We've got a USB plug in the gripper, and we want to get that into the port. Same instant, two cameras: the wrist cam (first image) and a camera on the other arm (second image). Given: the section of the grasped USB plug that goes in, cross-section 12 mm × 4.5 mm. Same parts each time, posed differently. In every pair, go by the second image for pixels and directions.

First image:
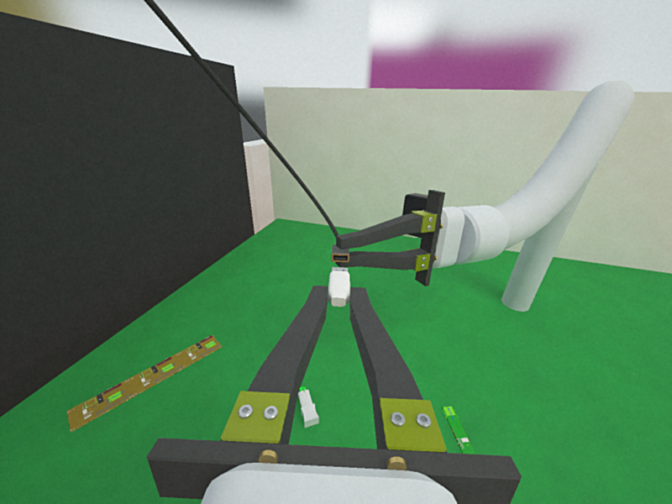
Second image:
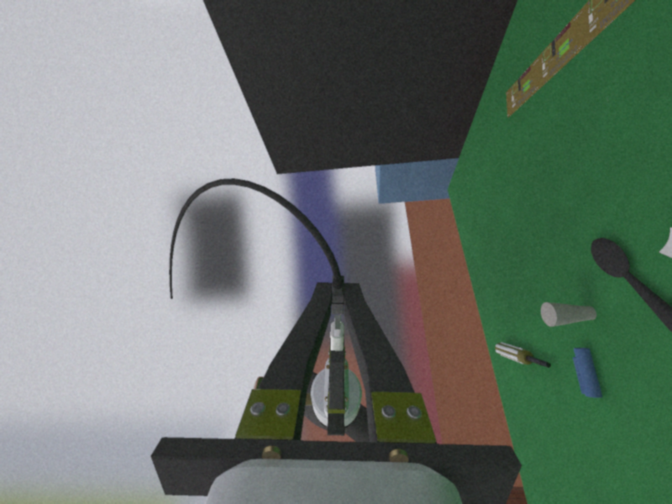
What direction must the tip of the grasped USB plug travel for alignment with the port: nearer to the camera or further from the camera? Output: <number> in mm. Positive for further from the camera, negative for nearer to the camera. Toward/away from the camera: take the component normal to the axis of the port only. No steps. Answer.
0
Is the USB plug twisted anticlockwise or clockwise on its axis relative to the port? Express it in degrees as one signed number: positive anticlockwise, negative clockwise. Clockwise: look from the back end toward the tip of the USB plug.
0.0
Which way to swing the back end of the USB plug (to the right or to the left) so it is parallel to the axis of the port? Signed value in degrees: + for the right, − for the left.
0.0
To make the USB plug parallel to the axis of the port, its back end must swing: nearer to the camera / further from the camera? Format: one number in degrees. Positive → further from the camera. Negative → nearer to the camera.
0.0
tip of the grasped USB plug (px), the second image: (337, 321)
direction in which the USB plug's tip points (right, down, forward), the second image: [0.00, -0.67, -0.74]

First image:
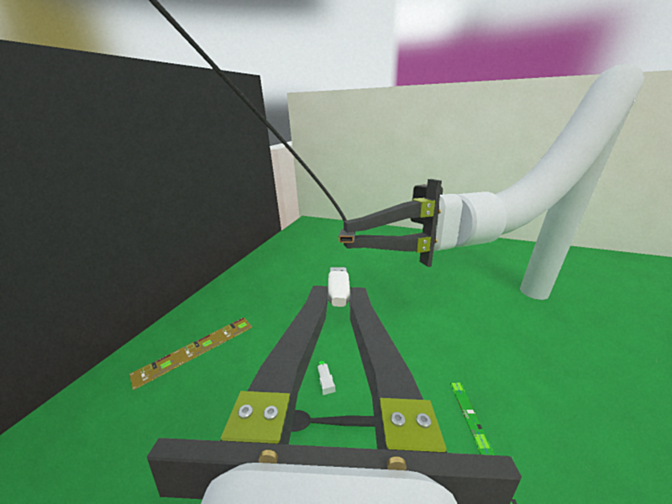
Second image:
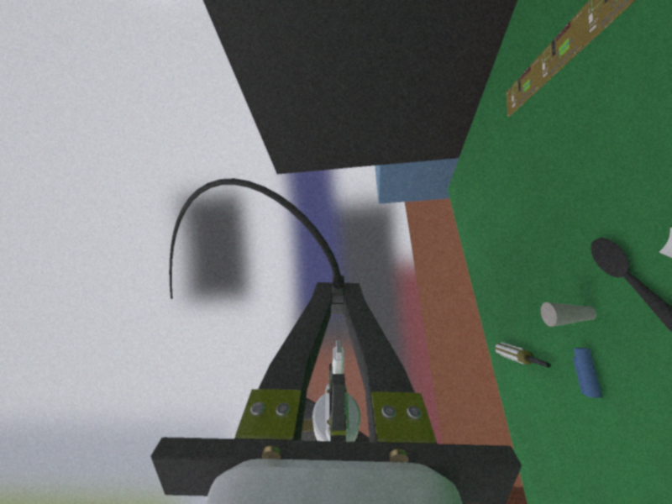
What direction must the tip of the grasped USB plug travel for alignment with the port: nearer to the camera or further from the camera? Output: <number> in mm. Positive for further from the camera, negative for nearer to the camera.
0
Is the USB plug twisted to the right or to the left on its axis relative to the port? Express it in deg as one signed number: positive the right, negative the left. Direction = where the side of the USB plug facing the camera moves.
2.8
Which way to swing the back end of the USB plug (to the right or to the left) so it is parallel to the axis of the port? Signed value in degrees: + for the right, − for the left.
0.2
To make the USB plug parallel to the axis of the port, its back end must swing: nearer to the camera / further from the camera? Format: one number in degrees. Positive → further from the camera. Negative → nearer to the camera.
7.0
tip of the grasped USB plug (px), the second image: (338, 346)
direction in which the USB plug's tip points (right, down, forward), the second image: [0.01, -0.76, -0.65]

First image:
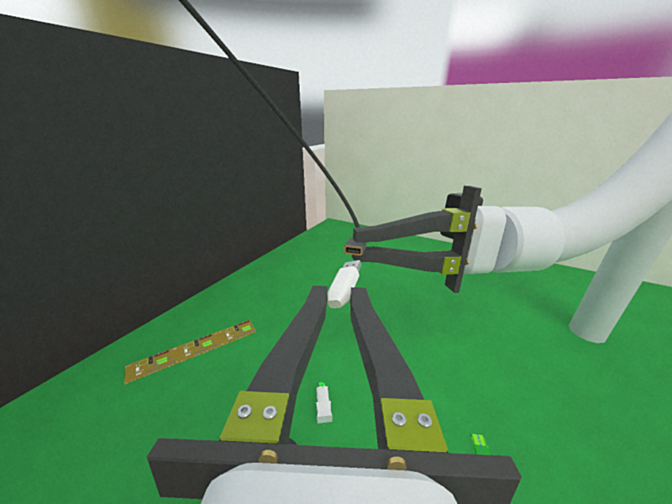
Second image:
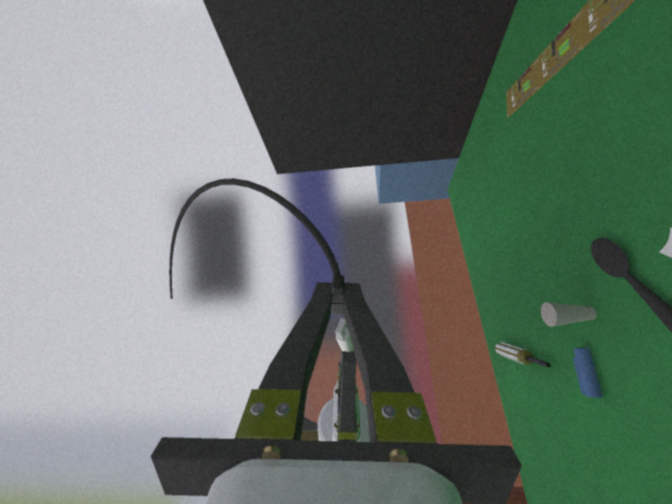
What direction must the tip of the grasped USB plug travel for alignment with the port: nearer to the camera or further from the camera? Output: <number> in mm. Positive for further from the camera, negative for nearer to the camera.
4
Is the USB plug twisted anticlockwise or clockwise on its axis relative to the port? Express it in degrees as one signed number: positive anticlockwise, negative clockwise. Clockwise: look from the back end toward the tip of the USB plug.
20.5
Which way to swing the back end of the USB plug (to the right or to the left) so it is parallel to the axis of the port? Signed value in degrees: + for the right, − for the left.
-11.4
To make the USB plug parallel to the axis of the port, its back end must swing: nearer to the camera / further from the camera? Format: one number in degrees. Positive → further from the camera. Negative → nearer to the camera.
-2.9
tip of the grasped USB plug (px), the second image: (340, 325)
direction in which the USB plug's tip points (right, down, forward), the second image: [-0.19, -0.63, -0.75]

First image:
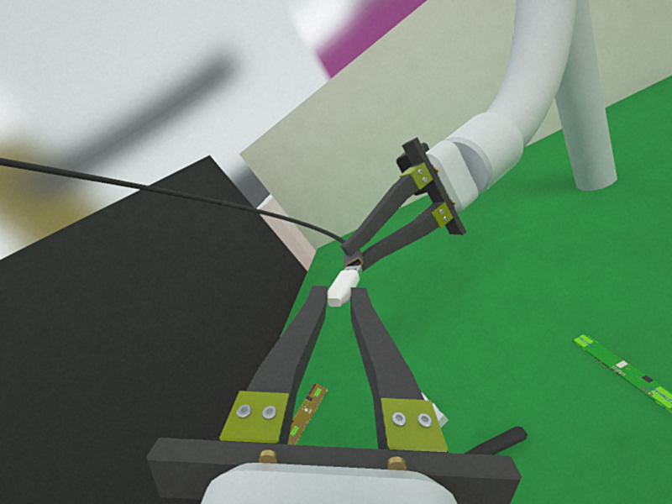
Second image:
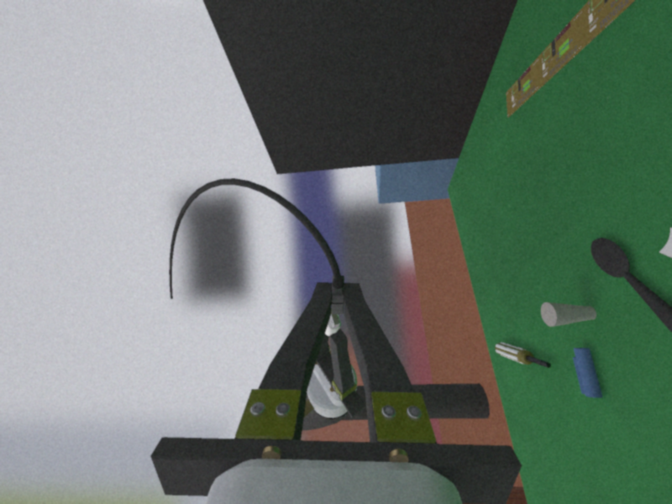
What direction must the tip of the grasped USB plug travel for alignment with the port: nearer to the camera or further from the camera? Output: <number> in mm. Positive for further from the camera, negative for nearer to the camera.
1
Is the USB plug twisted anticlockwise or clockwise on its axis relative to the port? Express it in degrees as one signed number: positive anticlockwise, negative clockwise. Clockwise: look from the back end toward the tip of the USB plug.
-19.7
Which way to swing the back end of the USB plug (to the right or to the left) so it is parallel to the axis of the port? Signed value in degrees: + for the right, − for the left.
6.3
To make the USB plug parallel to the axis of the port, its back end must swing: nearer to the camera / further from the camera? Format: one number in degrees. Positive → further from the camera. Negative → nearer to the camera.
-16.4
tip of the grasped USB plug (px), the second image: (334, 316)
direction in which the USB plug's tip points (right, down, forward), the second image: [0.11, -0.43, -0.90]
